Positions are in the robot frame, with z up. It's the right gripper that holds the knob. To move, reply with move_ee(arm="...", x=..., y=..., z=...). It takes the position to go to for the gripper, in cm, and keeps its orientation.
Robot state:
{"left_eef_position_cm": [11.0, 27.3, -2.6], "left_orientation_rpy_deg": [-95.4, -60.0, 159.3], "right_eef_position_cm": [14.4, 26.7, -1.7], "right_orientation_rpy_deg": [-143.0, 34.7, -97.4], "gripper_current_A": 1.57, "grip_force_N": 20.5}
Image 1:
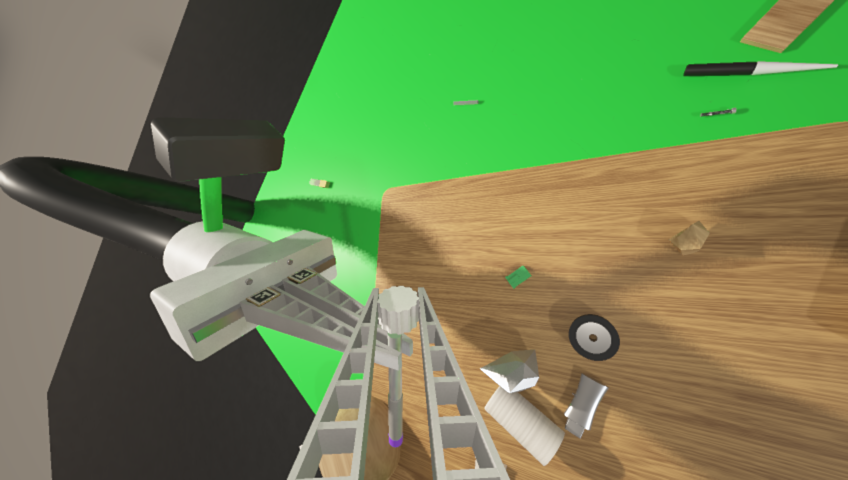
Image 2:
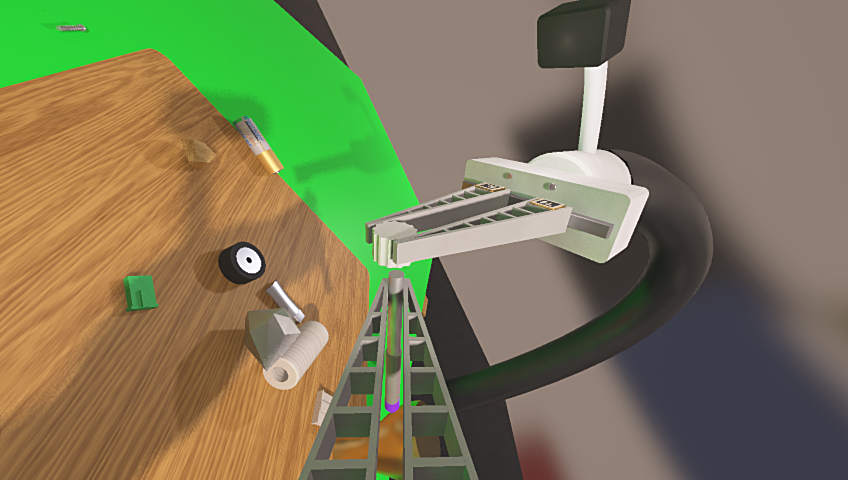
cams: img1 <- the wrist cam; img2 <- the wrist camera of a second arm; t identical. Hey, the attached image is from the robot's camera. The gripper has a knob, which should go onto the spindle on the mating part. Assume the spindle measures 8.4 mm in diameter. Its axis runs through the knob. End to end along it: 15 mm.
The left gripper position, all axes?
[11.0, 27.3, -2.6]
